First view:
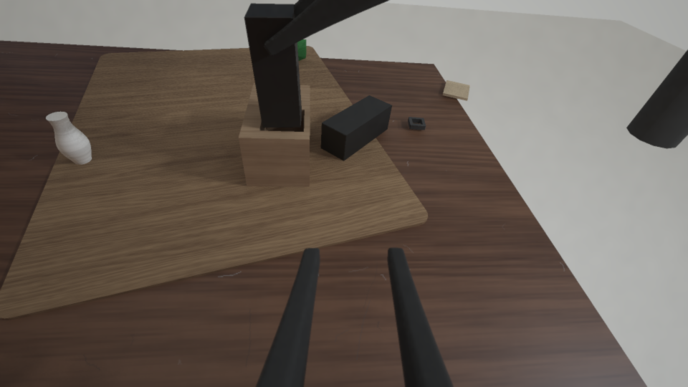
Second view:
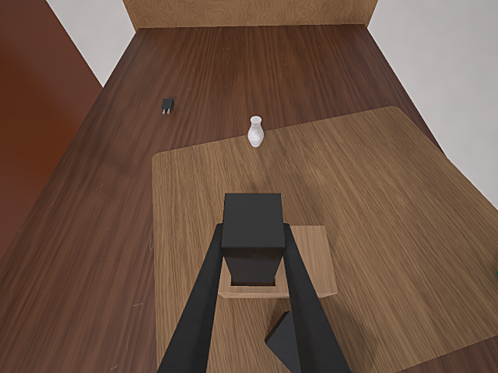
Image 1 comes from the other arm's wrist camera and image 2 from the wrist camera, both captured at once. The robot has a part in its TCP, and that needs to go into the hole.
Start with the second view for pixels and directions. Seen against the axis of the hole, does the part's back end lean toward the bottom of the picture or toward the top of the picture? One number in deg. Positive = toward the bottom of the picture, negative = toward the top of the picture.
-2.8
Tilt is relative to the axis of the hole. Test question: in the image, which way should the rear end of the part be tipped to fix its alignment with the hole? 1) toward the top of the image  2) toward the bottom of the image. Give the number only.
2
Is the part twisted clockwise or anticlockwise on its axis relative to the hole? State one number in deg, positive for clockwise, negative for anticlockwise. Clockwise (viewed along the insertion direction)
0.0
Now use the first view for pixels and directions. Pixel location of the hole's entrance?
[283, 119]
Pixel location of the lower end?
[283, 117]
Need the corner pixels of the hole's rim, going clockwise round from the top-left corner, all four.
[263, 108], [304, 109], [303, 131], [259, 130]
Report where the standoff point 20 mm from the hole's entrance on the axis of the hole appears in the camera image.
[282, 99]
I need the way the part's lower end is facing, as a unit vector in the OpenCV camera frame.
[-0.04, 0.72, 0.69]
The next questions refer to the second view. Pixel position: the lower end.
[252, 262]
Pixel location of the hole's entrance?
[253, 262]
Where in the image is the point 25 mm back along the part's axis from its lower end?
[252, 253]
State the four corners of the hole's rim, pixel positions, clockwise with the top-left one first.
[232, 241], [273, 241], [275, 286], [230, 286]
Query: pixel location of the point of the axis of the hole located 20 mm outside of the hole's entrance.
[253, 257]
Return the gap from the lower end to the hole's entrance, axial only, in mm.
1.9 mm
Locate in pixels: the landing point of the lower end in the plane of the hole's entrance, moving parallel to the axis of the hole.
[252, 262]
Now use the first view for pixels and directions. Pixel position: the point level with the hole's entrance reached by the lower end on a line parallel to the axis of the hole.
[283, 119]
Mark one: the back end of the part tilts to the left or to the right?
left
